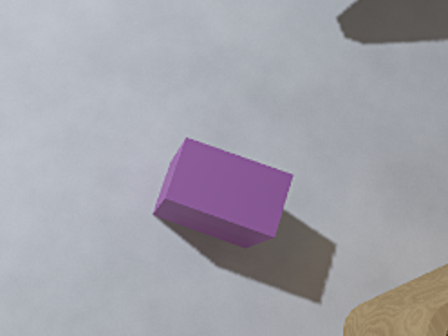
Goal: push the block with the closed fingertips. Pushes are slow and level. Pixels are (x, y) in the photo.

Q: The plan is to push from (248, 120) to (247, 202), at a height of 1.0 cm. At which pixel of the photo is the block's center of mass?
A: (217, 196)

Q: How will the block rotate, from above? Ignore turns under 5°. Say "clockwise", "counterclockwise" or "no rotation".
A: clockwise
